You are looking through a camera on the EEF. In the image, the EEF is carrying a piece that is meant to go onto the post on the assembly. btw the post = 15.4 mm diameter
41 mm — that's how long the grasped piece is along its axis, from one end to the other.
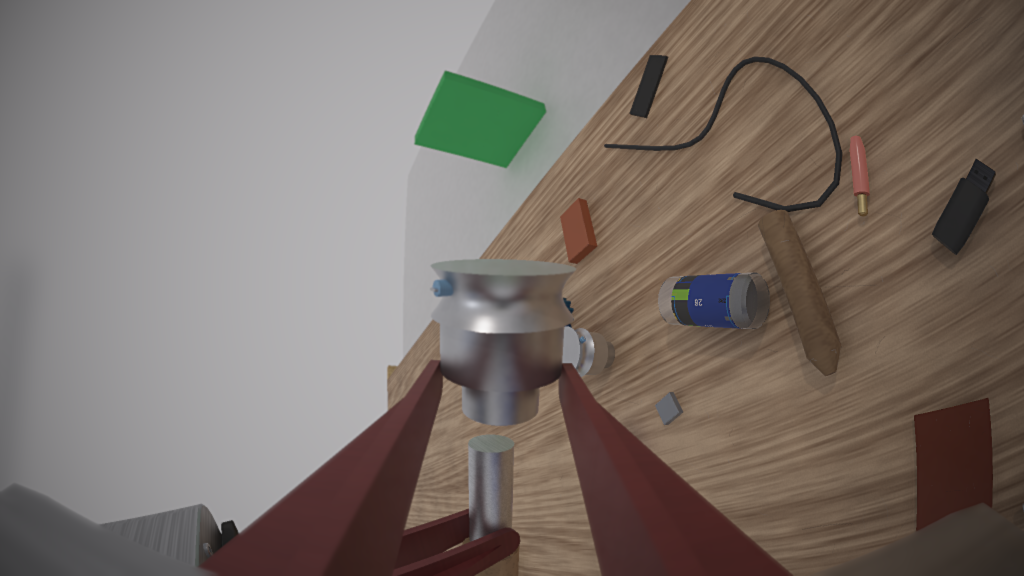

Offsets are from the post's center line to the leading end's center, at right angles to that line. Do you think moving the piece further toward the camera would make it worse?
Yes
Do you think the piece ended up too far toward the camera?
Yes
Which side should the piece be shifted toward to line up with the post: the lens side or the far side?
the far side
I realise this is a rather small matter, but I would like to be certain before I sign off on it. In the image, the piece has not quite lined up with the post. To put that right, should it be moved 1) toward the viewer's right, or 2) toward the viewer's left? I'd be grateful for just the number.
2
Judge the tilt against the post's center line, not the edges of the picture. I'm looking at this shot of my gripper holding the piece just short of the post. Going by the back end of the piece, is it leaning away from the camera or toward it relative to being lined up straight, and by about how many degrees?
Toward the camera, 5.7°
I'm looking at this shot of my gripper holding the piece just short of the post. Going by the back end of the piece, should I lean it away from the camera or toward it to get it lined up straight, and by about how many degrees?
Away from the camera, 5.7°
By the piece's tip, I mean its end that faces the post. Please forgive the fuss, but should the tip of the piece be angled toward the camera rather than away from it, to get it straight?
Yes
